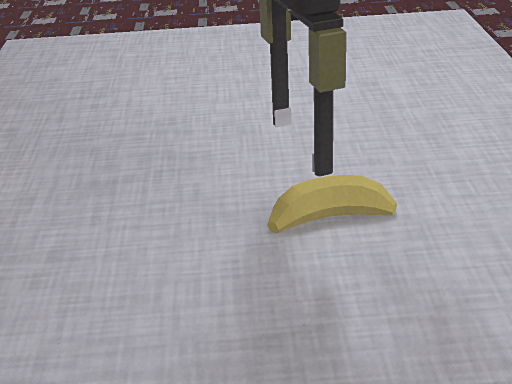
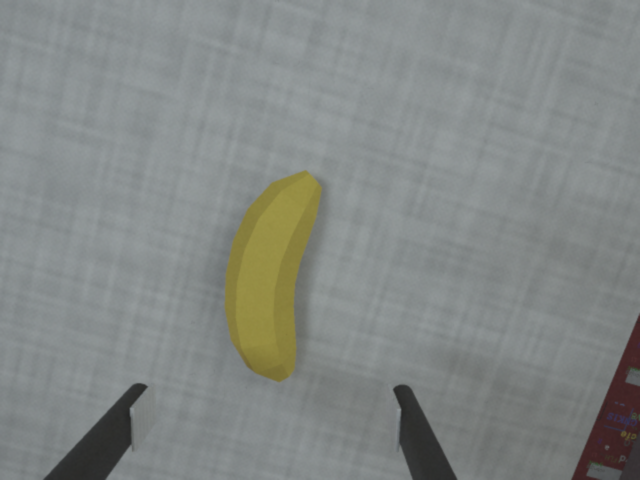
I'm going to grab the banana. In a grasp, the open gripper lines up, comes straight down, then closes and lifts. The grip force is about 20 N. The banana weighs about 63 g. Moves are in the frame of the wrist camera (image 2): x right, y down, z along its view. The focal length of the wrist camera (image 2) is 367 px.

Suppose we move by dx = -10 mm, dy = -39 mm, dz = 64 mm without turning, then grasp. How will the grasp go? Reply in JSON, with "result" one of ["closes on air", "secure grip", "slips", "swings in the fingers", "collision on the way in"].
{"result": "secure grip"}
